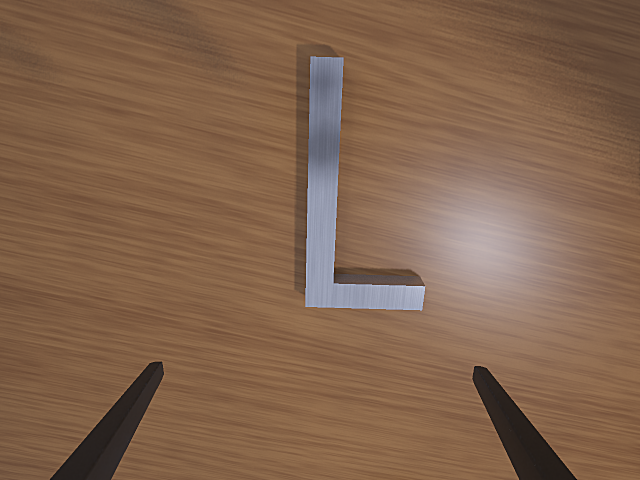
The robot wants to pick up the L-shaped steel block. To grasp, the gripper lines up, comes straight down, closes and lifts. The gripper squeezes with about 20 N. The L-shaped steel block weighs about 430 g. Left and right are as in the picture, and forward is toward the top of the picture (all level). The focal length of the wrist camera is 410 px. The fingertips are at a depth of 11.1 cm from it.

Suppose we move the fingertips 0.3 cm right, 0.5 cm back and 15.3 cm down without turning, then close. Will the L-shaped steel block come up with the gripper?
Yes
